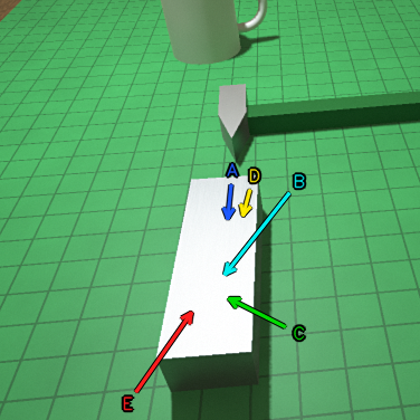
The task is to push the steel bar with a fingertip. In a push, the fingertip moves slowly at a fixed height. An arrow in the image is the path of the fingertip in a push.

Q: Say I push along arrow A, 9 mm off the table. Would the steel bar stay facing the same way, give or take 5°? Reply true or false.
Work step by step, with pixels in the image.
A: The push goes from (231, 185) to (227, 217).
In the image, it goes mostly down.
The center of mass is at (220, 268). Projected to the push's height, it's at (222, 275).
The push's line passes through the center of mass.
Pushing down, through the center of mass, slides it with almost no turn.
Answer: true
